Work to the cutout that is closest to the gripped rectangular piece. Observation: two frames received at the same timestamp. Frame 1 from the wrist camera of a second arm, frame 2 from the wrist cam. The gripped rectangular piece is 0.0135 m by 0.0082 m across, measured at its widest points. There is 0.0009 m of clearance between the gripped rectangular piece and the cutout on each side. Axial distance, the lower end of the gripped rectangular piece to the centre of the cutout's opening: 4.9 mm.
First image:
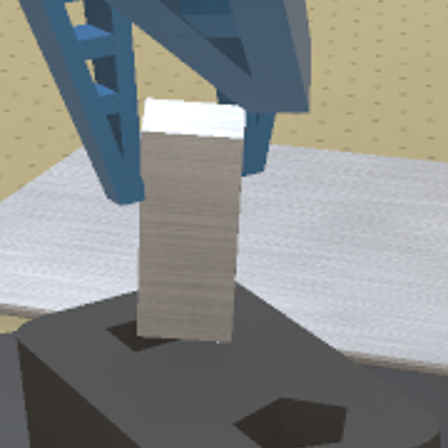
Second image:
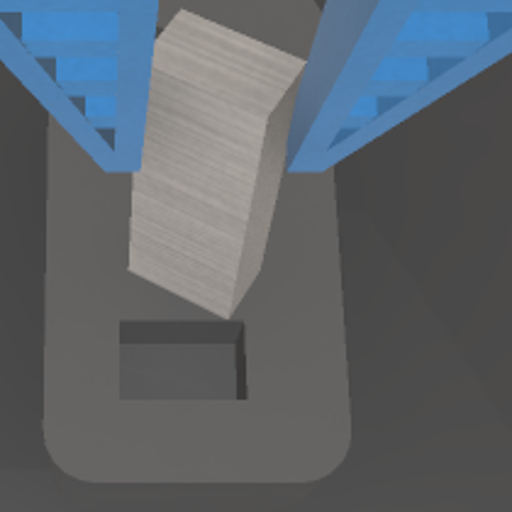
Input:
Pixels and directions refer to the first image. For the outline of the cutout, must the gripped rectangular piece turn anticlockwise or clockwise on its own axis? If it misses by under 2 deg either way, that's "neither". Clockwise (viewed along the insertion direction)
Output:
anticlockwise
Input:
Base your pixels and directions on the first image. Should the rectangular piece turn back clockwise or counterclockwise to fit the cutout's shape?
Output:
counterclockwise
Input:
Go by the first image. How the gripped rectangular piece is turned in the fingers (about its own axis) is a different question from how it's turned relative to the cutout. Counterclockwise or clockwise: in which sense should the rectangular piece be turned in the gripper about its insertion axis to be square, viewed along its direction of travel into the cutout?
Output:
Counterclockwise
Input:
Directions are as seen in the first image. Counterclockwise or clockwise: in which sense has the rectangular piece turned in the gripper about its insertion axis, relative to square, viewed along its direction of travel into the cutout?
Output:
Clockwise
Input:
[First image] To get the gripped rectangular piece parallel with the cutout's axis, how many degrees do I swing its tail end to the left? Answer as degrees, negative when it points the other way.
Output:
+6
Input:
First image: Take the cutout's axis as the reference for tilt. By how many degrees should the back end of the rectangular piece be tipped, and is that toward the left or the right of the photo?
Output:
6°, toward the left.
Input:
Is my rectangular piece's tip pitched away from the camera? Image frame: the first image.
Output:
Yes.
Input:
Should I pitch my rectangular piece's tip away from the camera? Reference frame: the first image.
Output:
No.
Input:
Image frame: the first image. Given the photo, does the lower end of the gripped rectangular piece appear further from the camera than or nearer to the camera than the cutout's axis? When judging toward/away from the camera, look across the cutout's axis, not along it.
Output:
nearer
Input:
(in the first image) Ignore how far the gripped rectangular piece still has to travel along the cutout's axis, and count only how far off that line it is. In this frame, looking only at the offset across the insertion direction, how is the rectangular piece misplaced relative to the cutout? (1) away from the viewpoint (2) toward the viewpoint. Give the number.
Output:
2
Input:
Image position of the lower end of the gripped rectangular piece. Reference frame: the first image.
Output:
(185, 321)
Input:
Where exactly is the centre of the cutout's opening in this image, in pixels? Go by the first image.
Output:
(166, 327)
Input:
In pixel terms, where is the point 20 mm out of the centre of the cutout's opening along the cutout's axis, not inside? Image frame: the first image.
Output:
(155, 203)
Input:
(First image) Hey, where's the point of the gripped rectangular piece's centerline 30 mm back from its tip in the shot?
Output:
(193, 147)
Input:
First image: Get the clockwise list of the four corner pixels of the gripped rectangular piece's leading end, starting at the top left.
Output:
(141, 301), (233, 308), (231, 342), (136, 336)
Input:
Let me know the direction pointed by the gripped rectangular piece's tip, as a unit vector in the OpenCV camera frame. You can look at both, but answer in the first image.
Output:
[-0.12, 0.78, 0.62]
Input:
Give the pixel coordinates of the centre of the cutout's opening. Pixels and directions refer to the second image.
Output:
(182, 359)
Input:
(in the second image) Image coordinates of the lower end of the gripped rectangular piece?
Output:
(194, 270)
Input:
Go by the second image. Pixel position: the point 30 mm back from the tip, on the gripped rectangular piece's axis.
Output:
(218, 95)
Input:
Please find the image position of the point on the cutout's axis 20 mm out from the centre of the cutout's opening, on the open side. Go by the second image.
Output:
(195, 308)
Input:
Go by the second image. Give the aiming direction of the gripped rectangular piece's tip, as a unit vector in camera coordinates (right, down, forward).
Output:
[-0.01, 0.53, 0.85]
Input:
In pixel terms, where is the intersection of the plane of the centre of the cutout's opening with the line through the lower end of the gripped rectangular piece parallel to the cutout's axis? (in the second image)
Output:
(191, 284)
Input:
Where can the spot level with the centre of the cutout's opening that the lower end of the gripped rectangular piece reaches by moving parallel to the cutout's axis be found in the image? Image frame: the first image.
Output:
(188, 352)
